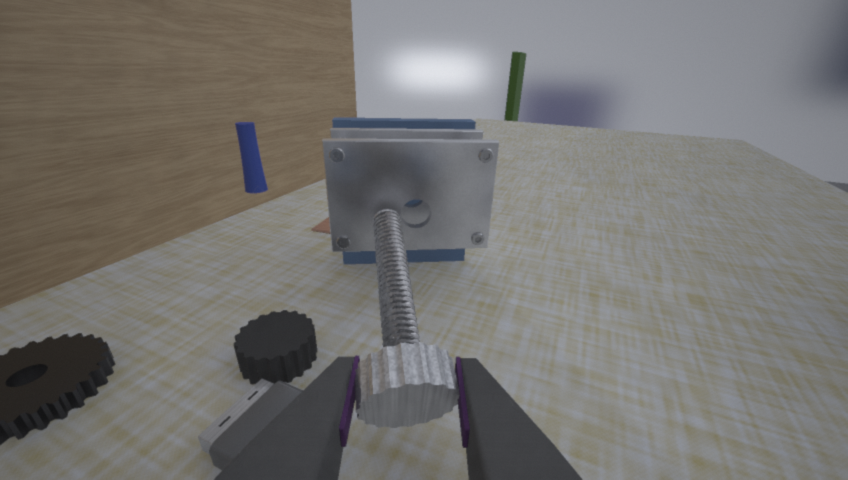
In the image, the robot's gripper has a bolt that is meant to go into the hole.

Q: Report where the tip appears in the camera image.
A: (386, 219)
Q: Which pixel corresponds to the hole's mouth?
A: (416, 214)
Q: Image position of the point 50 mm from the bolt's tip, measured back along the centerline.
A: (398, 317)
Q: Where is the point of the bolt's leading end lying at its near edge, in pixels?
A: (384, 208)
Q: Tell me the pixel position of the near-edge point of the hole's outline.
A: (414, 199)
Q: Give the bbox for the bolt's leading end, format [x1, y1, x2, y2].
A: [373, 208, 400, 229]
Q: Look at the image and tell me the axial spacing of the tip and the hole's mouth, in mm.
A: 3.7 mm
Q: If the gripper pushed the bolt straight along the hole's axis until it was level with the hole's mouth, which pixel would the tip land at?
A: (386, 215)
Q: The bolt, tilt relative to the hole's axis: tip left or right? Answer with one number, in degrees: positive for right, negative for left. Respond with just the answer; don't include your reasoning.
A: -1
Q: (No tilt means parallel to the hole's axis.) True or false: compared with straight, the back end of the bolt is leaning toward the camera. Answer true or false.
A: false
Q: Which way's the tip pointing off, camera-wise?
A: Toward the camera.
